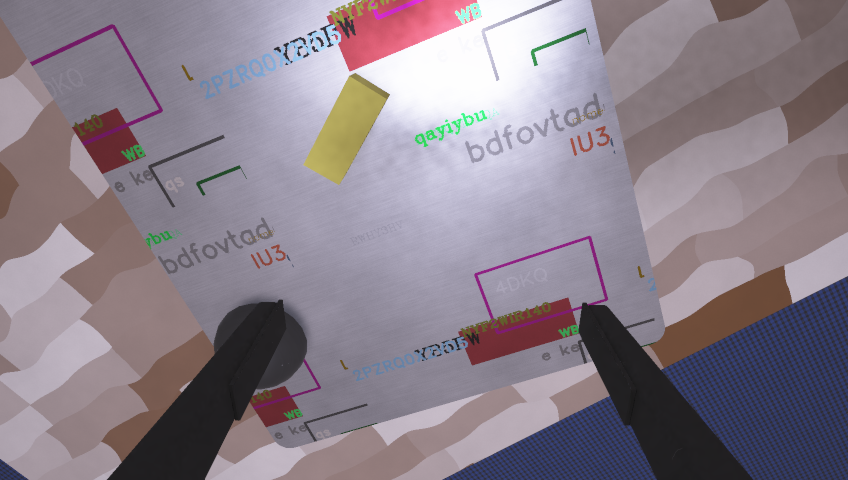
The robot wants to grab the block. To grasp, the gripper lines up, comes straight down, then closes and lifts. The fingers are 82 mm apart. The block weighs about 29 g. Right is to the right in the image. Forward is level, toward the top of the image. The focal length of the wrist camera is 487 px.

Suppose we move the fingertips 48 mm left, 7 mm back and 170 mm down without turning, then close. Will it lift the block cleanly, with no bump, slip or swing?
No.

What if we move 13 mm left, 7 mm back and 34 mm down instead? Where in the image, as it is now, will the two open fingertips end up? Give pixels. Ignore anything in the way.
[276, 279] and [511, 281]

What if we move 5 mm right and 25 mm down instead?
[322, 273] and [574, 275]
